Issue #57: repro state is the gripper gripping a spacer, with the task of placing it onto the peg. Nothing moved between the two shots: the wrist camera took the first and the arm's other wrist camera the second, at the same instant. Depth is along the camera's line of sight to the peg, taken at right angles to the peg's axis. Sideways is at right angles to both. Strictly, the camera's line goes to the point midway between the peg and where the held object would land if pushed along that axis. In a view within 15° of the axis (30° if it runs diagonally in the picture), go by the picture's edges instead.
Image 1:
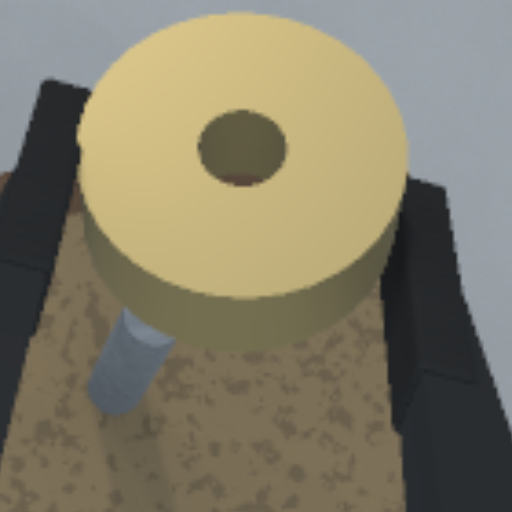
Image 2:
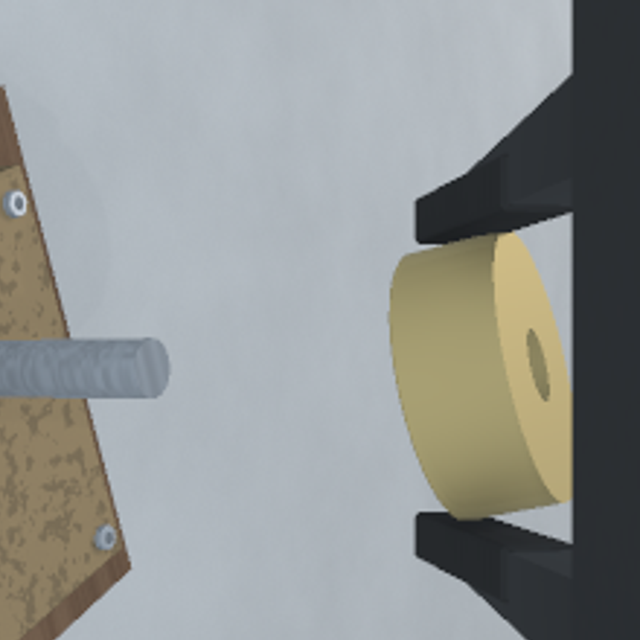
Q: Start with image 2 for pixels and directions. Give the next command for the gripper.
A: Tilt the spacer's tail end 12.0 degrees down in the image and 6.1 degrees toward the camera, pivoting on its leading end. Move the spacer 3 mm up in the image and 1 mm away from the camera. Then slide it straight on.
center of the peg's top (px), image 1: [155, 314]
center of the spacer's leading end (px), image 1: [239, 209]
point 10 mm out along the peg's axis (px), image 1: [167, 292]
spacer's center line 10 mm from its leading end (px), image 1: [241, 165]
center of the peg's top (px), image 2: [152, 368]
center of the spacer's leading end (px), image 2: [439, 386]
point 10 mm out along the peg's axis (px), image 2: [209, 368]
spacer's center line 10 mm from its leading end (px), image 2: [510, 371]
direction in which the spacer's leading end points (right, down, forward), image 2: [-0.93, 0.21, 0.30]
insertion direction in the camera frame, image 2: [-0.91, 0.00, 0.41]
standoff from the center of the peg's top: 47 mm
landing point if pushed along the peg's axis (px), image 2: [148, 386]
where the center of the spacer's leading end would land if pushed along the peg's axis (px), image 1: [171, 326]
